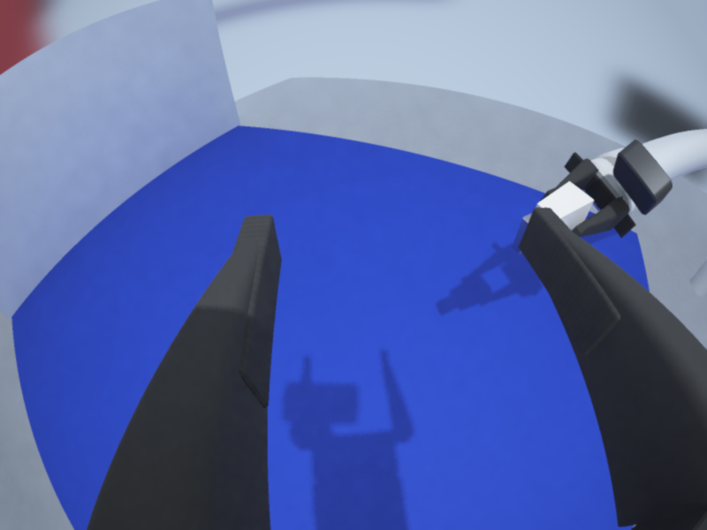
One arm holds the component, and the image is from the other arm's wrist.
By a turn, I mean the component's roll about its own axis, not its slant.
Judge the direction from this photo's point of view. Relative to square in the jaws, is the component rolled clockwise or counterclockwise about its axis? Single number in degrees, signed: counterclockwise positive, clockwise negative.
15.1
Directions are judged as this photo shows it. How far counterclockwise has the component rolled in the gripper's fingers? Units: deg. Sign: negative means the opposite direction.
15.1
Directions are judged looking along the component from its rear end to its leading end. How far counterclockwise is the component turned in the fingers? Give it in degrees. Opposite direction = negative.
-15.1
